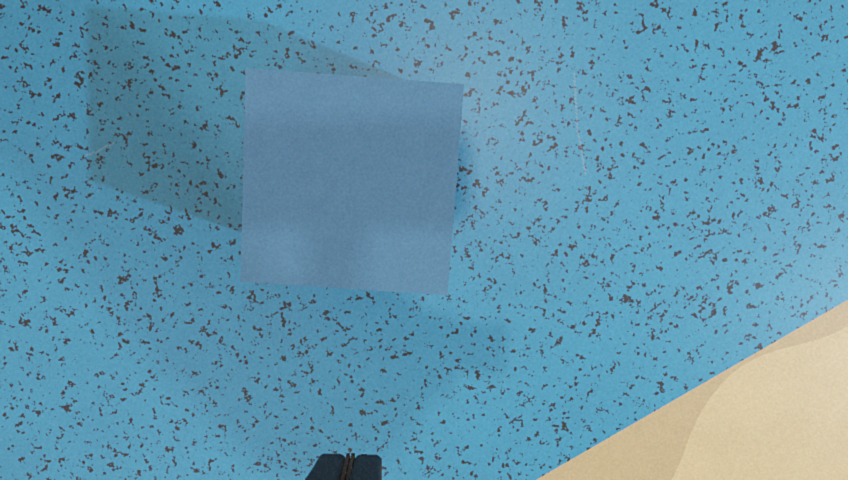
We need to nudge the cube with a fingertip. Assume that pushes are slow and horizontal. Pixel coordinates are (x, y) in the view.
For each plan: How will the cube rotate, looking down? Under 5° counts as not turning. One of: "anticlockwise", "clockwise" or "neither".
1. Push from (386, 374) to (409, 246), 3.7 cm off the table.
anticlockwise
